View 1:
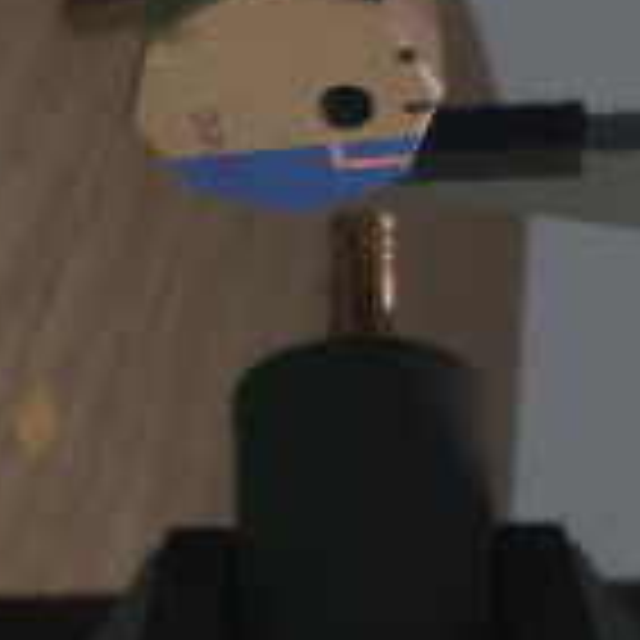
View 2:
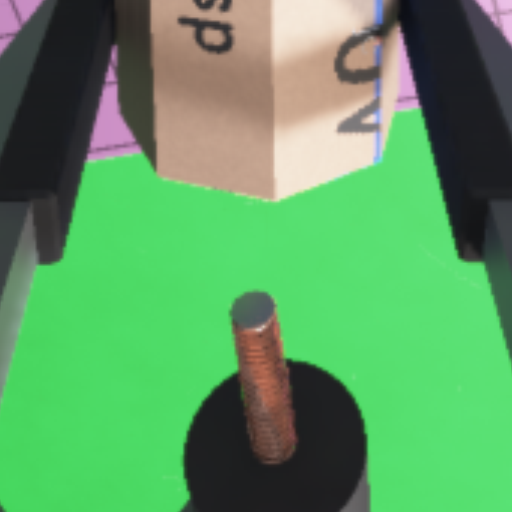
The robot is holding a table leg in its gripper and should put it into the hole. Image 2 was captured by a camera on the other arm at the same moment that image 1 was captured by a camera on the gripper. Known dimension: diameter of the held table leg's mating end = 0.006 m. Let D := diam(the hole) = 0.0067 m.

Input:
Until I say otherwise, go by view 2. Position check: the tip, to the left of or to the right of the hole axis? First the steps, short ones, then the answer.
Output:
Tip at (252, 308), hole at (271, 141)
Gap along the axis ≈ 20.6 mm
Pushed straight in, it lands at (249, 154)
Its miss has a component of 22.7 px to the left
Scale that way ≈ 8.46 px/mm
Offset = 22.7 / 8.46 = 2.7 mm
Final answer: Left

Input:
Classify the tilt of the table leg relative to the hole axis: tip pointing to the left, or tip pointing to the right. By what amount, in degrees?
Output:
Left, 7°

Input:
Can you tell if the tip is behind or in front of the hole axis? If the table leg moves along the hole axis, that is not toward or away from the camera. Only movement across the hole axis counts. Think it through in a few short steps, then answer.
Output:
View 2: tip at (252, 308), hole at (271, 141)
View 1: tip at (359, 224), hole at (345, 107)
Let g be the gap along the axis, d the offset away from view 2's camera, and s the offset to the right in view 2
s ≈ -2.7 mm
In view 2 it looks 18.2 mm out along the axis: 0.82 g - 0.57 d - 0.01 s = 18.2
In view 1 it looks 1.6 mm across the axis (right is positive): -0.98 d + 0.22 s = 1.6
Solving: g = 20.6 mm, d = -2.2 mm
Final answer: In front
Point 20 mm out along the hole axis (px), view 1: (343, 240)
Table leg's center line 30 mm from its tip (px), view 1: (364, 513)
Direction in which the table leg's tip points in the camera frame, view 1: [0.00, -0.79, 0.61]
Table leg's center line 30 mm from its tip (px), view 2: (285, 509)
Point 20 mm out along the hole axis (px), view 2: (274, 288)
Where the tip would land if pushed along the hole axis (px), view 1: (359, 86)
